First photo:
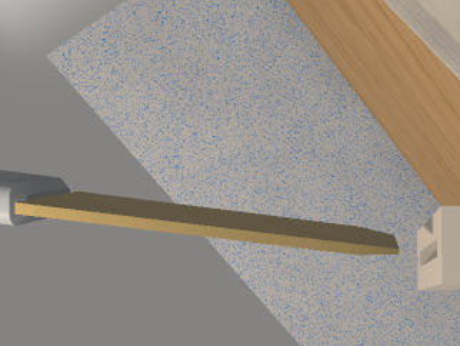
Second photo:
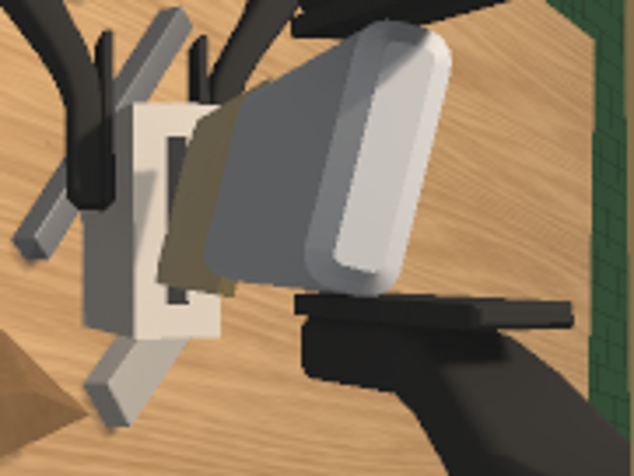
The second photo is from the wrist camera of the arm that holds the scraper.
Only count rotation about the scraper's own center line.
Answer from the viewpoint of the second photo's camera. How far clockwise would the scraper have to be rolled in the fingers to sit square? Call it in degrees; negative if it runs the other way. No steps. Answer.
-15
